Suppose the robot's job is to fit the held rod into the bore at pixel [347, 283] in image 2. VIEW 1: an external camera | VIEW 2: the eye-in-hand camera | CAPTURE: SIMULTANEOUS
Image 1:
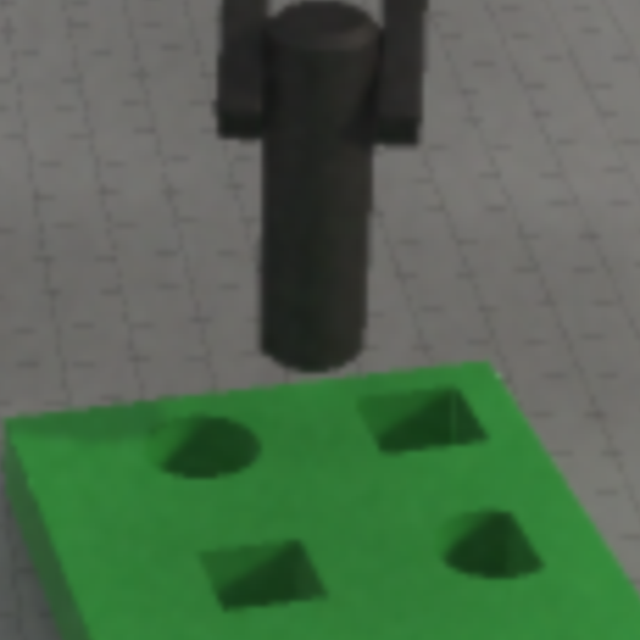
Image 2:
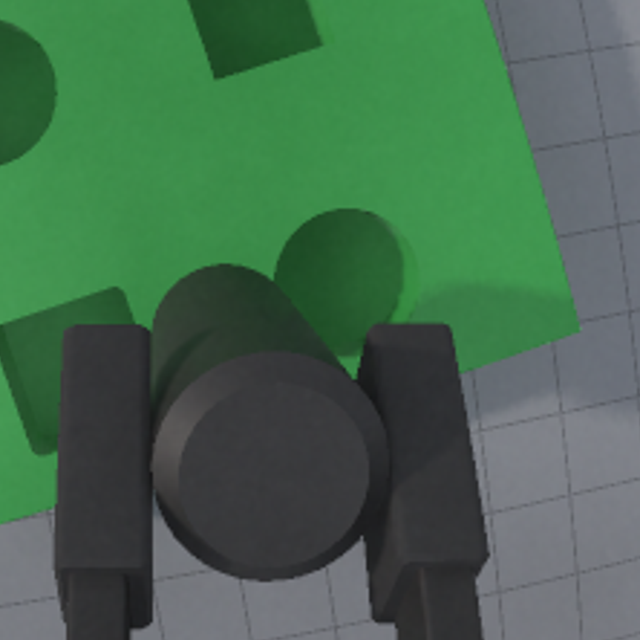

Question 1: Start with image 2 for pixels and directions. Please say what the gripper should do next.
Move the held rod 18.7 mm to the right and 5.0 mm toward the top of the picture. Then slide it straight in.
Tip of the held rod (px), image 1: [311, 352]
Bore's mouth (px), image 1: [200, 446]
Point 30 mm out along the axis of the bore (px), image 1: [202, 295]
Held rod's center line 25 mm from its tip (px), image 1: [315, 221]
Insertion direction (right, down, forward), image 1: [-0.01, 0.80, 0.60]
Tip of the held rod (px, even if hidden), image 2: [224, 335]
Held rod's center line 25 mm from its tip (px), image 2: [238, 376]
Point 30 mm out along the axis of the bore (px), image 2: [390, 309]
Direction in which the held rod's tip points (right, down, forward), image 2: [0.04, -0.17, 0.98]
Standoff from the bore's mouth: 17.0 mm
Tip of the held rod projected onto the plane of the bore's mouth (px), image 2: [216, 317]
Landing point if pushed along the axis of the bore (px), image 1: [308, 437]
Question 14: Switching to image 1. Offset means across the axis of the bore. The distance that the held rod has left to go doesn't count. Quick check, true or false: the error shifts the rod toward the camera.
False
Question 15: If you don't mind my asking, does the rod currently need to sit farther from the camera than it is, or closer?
closer
